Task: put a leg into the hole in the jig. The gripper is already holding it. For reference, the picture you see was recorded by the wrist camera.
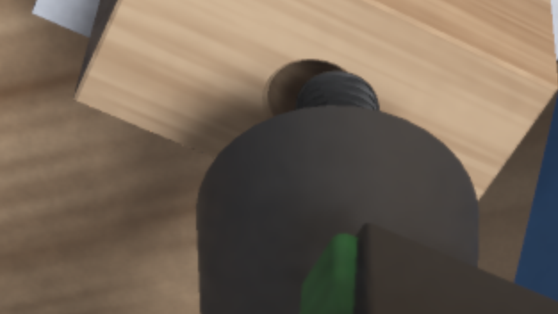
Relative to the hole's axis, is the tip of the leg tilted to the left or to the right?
left
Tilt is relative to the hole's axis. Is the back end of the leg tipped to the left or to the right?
right
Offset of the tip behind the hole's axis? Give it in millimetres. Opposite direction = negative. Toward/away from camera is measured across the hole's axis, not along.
-0.6
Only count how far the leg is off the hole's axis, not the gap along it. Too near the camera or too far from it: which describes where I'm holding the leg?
Too near the camera.
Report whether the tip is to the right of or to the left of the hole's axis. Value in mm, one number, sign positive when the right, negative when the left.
+2.2
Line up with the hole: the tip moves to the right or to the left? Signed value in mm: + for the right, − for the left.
-2.2
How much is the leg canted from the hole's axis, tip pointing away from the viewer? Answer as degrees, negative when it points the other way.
-1
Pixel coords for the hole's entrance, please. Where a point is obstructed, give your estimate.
[313, 101]
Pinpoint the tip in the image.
[337, 103]
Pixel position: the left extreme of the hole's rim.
[267, 97]
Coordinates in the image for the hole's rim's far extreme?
[310, 139]
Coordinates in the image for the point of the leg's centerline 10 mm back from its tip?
[338, 170]
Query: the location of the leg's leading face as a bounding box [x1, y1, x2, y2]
[296, 69, 377, 136]
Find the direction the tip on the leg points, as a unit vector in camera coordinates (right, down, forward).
[-0.07, -0.73, 0.68]
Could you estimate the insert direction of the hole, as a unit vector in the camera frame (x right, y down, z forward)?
[-0.02, -0.72, 0.69]
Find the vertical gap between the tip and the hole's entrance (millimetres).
0.7 mm
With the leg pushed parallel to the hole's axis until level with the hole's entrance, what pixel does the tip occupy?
[337, 99]
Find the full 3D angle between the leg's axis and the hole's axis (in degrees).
3°
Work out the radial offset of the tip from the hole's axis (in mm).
2.3 mm
